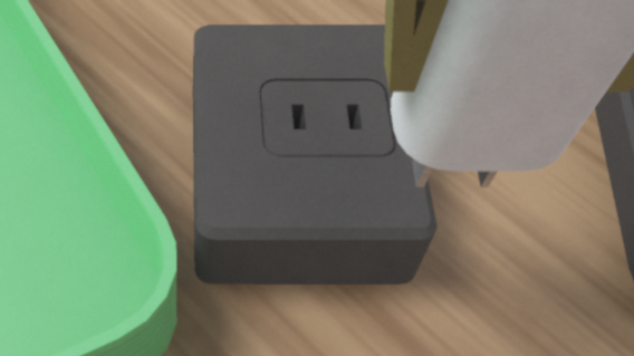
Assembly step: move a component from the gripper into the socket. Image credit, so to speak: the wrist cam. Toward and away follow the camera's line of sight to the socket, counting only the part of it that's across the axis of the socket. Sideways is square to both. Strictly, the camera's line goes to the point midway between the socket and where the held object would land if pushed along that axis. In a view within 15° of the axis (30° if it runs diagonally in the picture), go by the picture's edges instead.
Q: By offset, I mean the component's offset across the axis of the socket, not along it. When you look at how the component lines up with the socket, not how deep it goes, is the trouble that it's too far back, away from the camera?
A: No
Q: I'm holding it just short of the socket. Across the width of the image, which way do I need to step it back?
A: To the left.
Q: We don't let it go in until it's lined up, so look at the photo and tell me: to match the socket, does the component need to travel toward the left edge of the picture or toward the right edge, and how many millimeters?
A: Toward the left edge, 28.3 mm
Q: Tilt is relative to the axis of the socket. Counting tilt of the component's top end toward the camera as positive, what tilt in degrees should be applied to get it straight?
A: -3°
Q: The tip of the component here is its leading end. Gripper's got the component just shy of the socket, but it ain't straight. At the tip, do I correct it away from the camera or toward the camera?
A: Toward
